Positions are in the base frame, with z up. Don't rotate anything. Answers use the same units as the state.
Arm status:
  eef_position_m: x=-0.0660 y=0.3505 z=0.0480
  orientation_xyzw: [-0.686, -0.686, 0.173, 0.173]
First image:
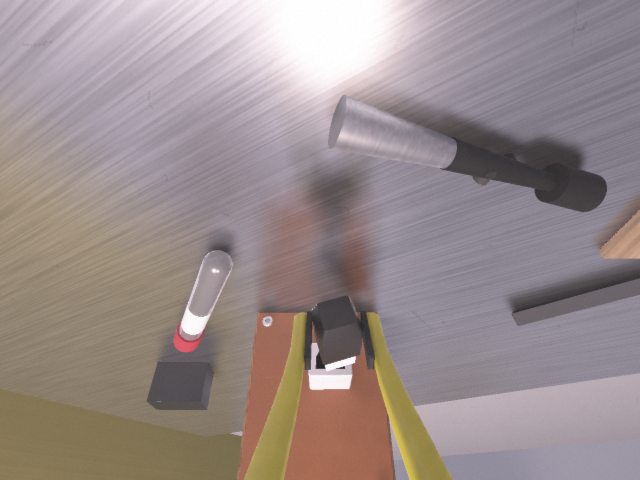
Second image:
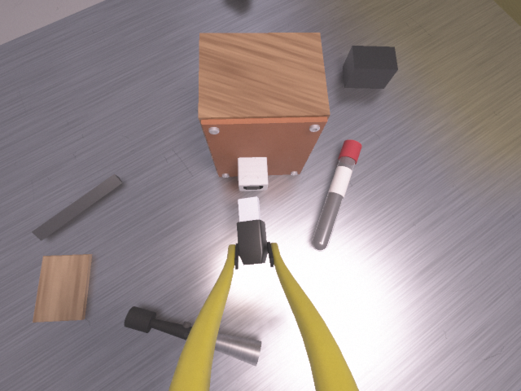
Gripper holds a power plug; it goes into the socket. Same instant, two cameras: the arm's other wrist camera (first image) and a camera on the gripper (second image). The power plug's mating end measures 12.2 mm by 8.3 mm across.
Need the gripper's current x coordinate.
-0.0660 m

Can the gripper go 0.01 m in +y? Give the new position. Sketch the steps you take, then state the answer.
Now at x=-0.0660 y=0.3505 z=0.0480
Move by x=0.0000 y=0.0100 z=0.0000
x: -0.0660 + 0.0000 = -0.0660
y: 0.3505 + 0.0100 = 0.3605
z: 0.0480 + 0.0000 = 0.0480
Final answer: x=-0.0660 y=0.3605 z=0.0480
